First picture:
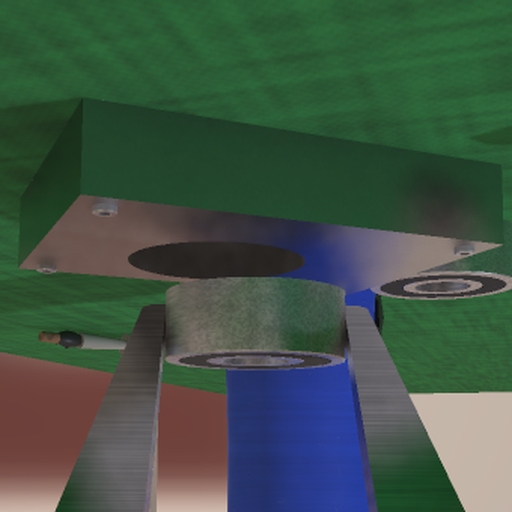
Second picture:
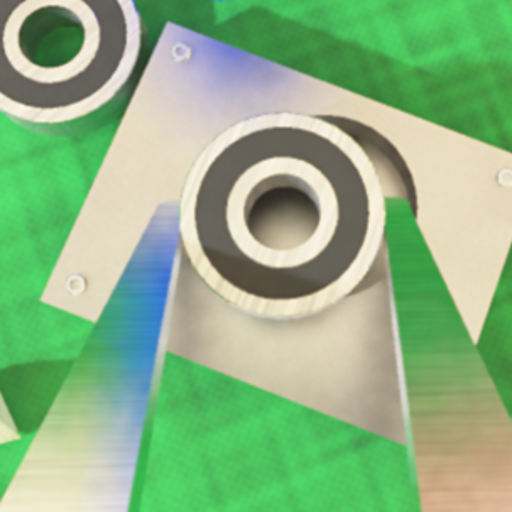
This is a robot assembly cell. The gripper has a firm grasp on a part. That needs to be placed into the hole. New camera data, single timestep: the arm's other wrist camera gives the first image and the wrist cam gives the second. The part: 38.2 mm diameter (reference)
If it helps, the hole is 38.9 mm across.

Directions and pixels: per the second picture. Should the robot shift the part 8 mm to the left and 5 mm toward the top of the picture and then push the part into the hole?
Not yet. That move goes the wrong way. Shift the part 8 mm to the right and 5 mm toward the top of the picture. Then guide it straight in.
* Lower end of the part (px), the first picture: (255,294)
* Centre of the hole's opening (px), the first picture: (216,262)
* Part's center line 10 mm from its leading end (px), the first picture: (255,340)
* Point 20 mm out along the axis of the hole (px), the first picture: (215,352)
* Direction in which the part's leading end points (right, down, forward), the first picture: [0.01, -0.99, 0.12]
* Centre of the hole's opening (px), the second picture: (325,205)
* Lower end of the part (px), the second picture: (284,222)
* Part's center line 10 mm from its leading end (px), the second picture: (283,215)
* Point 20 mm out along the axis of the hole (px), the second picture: (327,188)
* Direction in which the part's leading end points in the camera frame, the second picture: [-0.05, 0.23, 0.97]
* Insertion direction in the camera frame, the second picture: [-0.05, 0.23, 0.97]
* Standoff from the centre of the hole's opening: 8 mm
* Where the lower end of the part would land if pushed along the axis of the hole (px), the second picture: (285,227)
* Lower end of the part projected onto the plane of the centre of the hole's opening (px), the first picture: (255,258)
